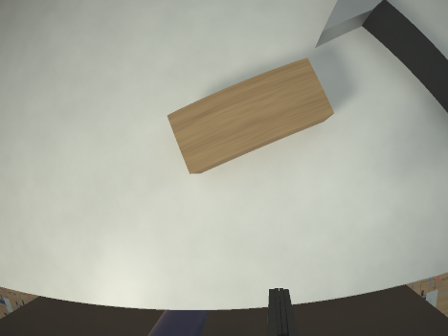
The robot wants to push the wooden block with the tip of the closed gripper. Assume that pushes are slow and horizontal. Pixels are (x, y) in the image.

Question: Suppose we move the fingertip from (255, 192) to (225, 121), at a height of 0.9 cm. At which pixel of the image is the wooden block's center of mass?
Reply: (250, 116)

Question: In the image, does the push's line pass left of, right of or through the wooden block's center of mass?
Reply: Left of it

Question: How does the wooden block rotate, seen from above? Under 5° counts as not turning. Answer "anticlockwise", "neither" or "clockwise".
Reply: clockwise
